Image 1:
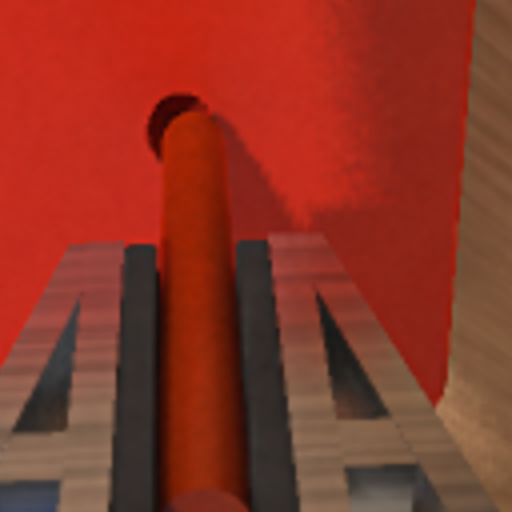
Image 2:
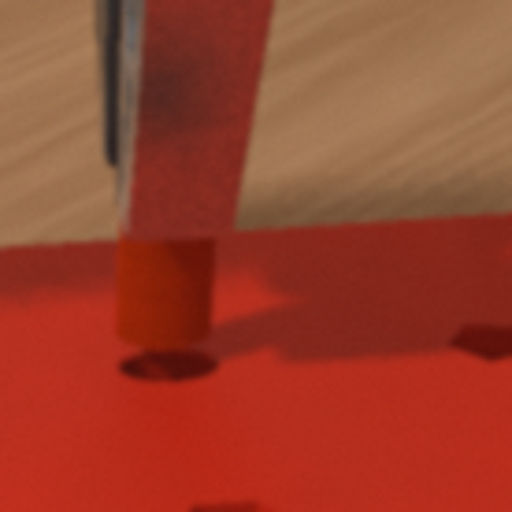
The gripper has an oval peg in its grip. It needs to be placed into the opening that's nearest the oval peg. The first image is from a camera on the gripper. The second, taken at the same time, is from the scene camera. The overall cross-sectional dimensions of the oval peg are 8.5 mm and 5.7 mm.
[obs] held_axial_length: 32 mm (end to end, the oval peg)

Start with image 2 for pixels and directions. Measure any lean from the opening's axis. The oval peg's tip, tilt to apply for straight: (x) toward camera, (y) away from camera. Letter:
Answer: x

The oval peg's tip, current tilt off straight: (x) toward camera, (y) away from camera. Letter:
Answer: y

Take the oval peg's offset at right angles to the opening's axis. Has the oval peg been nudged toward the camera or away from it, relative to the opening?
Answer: Away from it

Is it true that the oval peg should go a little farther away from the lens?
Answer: No

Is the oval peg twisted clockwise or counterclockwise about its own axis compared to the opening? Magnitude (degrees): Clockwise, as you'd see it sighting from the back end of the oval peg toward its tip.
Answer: Clockwise, 2°
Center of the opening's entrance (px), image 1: [181, 133]
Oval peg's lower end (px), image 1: [193, 149]
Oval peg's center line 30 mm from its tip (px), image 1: [204, 492]
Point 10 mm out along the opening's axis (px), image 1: [194, 214]
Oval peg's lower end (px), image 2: [163, 331]
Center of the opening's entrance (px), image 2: [169, 364]
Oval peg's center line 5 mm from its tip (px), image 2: [165, 282]
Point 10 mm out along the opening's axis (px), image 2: [171, 261]
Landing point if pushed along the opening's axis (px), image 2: [162, 360]
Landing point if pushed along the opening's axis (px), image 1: [190, 128]

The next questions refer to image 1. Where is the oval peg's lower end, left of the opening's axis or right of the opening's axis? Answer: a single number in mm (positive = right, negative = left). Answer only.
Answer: +0.9

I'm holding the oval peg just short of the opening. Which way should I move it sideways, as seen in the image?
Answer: Left.
